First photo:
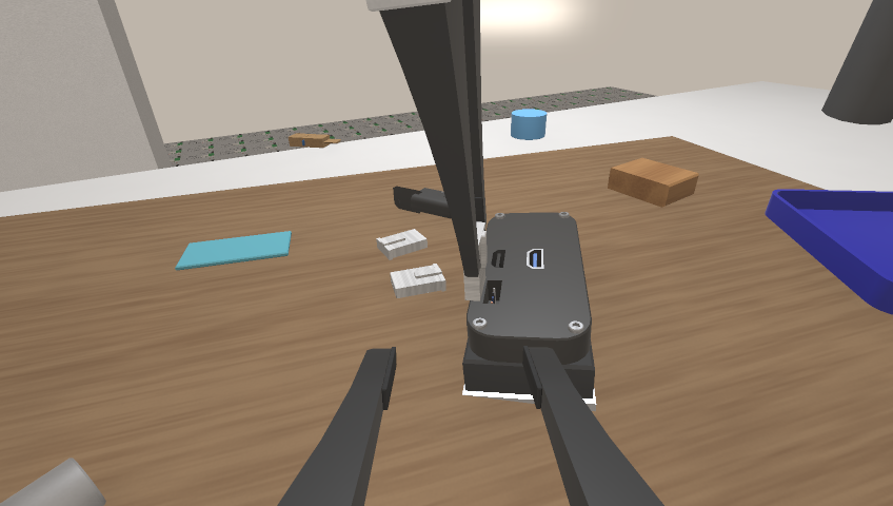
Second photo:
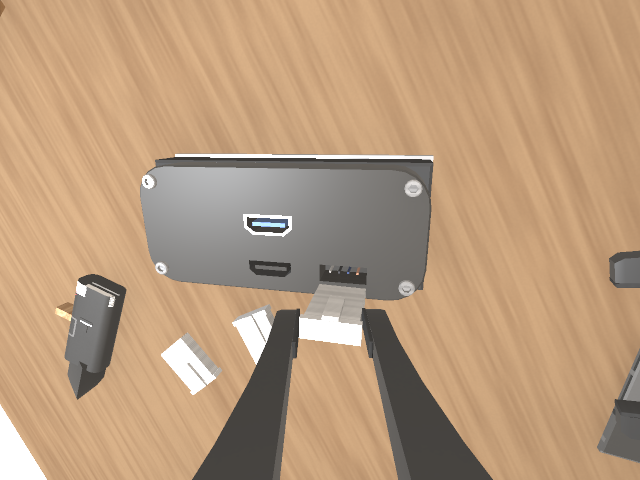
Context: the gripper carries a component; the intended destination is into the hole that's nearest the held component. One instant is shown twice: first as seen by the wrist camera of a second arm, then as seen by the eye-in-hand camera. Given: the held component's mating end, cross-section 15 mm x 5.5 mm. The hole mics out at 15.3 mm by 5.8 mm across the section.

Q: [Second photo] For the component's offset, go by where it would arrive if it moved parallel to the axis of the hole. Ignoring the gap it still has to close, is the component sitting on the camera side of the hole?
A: No
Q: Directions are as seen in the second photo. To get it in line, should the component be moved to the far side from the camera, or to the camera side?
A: To the camera side, 6 mm.
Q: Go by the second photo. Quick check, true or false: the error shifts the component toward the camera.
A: False
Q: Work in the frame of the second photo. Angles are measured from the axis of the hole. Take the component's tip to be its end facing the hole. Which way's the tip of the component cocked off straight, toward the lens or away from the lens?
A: Away
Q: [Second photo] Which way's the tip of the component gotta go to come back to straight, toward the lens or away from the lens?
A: Toward
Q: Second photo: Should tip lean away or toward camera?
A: toward
